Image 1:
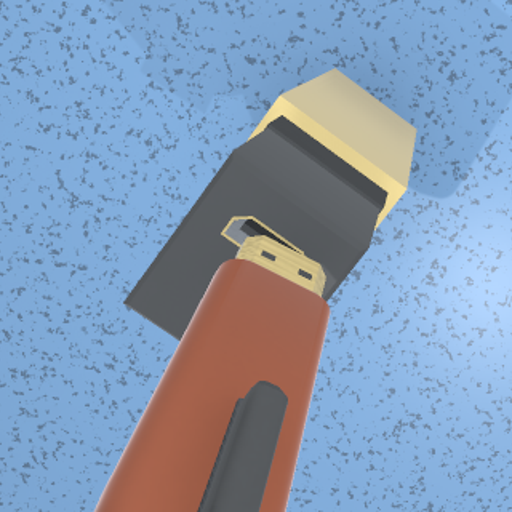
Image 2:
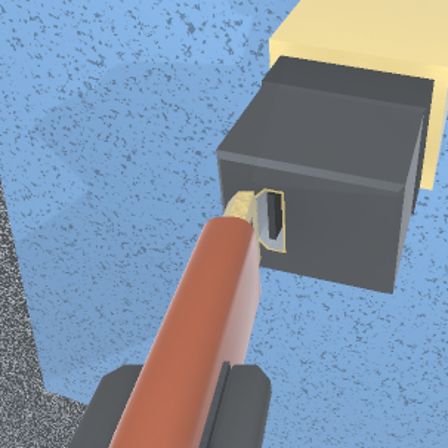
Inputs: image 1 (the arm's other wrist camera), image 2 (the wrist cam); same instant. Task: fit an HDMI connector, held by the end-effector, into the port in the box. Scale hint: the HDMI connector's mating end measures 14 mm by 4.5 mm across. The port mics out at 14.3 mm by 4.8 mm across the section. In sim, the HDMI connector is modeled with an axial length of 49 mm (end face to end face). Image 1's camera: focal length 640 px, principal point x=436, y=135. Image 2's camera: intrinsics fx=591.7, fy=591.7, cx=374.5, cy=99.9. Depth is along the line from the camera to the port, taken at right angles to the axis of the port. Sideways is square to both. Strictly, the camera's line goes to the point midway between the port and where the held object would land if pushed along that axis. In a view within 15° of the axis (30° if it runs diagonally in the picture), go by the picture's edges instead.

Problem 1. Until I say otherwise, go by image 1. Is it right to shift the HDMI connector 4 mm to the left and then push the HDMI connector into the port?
Not yet. Swing the HDMI connector's rear end 14° toward the top of the picture, pivoting on its tip. Turn it 4° clockwise, as seen from its rear end. Then make that move, and guide it straight in.
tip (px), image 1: x=286, y=258
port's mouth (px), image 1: x=268, y=247
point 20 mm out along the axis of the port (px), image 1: x=230, y=299
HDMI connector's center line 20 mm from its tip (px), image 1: x=253, y=350
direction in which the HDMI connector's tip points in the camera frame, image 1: [0.00, -0.42, 0.91]
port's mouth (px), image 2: x=269, y=220
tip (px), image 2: x=244, y=225
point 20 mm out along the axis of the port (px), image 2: x=224, y=310
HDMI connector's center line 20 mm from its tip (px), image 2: x=216, y=311
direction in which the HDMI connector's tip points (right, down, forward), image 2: [0.00, -0.42, 0.91]
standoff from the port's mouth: 5 mm
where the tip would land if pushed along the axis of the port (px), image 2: x=256, y=204
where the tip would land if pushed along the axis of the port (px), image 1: x=293, y=247
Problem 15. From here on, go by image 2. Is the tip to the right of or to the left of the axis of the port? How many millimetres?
left, 4 mm
